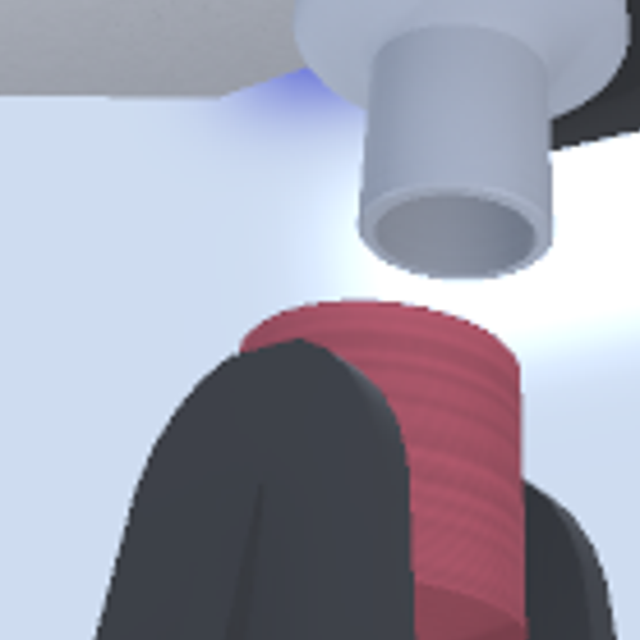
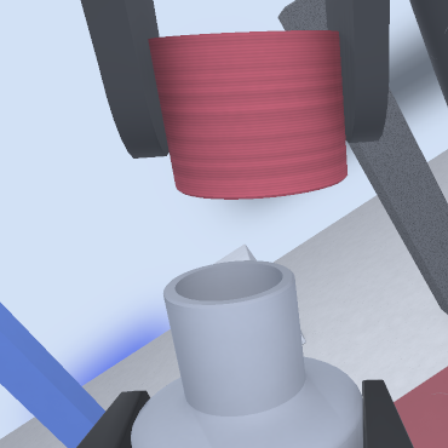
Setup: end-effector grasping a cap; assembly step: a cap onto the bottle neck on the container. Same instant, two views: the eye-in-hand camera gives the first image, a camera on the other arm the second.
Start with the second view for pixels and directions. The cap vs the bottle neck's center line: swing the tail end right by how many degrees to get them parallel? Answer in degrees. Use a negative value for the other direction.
0
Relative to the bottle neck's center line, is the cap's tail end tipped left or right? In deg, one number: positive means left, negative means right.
0
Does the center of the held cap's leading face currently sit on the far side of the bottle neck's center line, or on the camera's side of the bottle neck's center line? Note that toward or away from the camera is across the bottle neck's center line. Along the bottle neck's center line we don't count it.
Far side
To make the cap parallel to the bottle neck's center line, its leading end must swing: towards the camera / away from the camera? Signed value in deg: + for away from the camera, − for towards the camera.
0
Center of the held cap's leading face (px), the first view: (379, 363)
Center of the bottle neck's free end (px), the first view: (455, 236)
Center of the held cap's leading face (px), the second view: (263, 180)
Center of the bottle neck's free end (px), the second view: (229, 280)
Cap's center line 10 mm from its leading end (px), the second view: (252, 91)
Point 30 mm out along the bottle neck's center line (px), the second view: (185, 3)
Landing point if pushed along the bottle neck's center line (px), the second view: (274, 268)
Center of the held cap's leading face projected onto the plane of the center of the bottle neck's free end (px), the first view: (388, 213)
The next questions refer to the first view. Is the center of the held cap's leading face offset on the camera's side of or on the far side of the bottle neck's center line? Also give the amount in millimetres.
3.1 mm to the camera's side
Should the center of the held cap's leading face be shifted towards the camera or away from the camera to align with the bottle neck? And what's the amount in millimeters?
3.1 mm away
